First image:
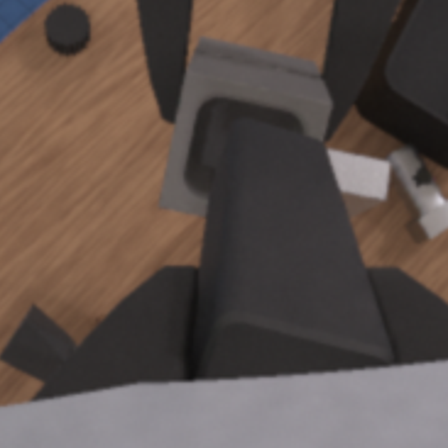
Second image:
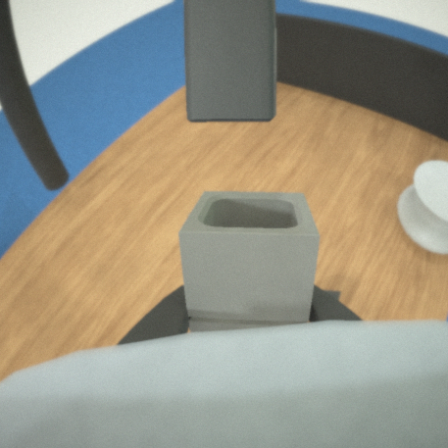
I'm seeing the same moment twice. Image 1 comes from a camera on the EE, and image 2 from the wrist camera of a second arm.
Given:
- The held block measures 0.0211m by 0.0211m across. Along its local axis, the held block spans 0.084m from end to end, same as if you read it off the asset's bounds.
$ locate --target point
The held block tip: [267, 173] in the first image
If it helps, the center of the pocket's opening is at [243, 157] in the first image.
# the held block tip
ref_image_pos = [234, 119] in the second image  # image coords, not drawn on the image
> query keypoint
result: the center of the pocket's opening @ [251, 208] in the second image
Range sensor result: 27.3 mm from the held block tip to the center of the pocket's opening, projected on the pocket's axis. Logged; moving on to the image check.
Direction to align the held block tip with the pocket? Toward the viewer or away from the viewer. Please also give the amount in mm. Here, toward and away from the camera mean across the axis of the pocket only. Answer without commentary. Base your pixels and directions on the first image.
away, 5 mm
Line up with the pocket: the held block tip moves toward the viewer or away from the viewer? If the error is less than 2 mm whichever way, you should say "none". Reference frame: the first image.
away
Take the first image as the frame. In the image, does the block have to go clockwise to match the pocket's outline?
No.
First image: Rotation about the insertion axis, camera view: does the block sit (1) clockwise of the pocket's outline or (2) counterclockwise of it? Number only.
1
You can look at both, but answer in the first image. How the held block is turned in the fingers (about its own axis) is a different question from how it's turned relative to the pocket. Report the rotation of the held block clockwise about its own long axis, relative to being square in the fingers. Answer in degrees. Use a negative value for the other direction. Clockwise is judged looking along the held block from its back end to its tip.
17
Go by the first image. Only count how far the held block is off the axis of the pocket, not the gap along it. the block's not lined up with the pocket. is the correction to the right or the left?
to the left
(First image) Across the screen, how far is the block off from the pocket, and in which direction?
5 mm to the right
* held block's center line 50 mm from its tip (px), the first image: [274, 278]
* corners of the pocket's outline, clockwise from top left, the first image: [200, 93], [309, 117], [283, 217], [178, 195]
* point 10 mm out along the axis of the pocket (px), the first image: [242, 170]
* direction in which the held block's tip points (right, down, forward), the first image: [0.00, -0.28, 0.96]
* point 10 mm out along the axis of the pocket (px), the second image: [251, 176]
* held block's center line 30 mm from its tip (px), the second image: [233, 9]
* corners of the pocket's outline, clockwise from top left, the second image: [214, 194], [292, 196], [300, 227], [198, 224]
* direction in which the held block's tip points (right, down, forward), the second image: [0.02, 0.90, 0.43]
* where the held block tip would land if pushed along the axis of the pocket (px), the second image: [236, 215]
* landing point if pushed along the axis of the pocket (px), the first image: [265, 136]
